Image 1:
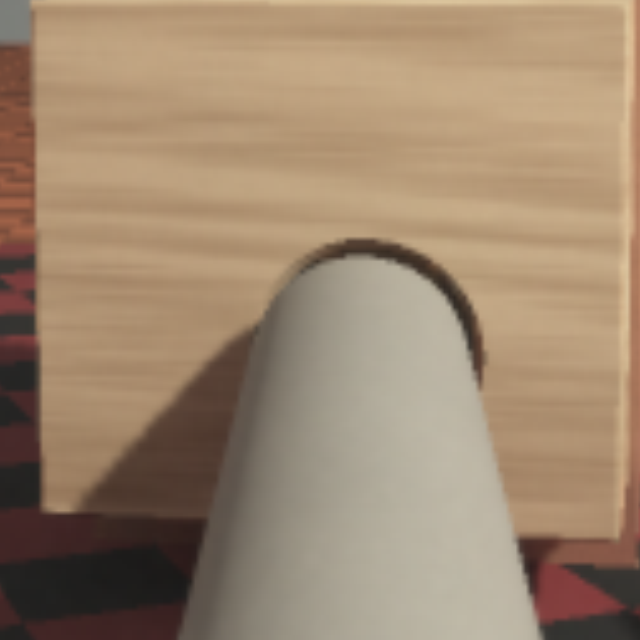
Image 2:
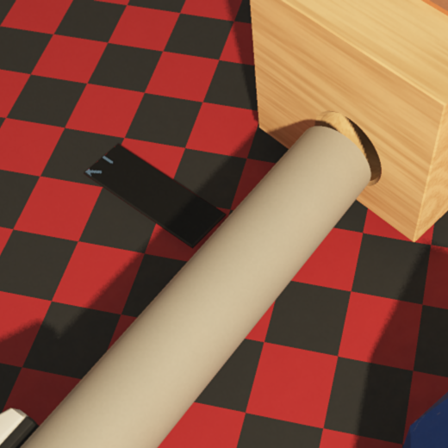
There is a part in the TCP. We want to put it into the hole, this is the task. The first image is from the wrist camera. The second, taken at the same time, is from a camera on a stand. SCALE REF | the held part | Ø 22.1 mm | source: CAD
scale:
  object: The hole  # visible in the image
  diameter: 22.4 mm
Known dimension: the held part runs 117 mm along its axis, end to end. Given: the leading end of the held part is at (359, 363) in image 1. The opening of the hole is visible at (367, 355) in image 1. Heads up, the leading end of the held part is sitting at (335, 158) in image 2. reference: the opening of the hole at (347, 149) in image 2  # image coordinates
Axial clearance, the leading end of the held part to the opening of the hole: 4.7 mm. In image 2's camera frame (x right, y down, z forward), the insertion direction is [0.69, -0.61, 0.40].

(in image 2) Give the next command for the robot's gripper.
Tilt the part's rear end 8° toward the top of the picture and 5° to the far side, pivoting on its tip. Then push it straight in.
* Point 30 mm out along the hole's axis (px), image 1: (313, 428)
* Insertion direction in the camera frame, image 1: [0.16, -0.13, 0.98]
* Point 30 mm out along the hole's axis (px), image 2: (269, 214)
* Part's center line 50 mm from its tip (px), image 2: (222, 292)
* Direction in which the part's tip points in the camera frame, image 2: [0.56, -0.69, 0.45]
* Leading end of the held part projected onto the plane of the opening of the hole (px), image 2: (347, 149)
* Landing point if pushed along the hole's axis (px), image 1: (366, 353)
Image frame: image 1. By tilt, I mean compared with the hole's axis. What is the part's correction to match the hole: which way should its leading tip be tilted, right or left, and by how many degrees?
Right, 9 degrees
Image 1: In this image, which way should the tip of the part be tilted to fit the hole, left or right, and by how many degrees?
Right, 9 degrees
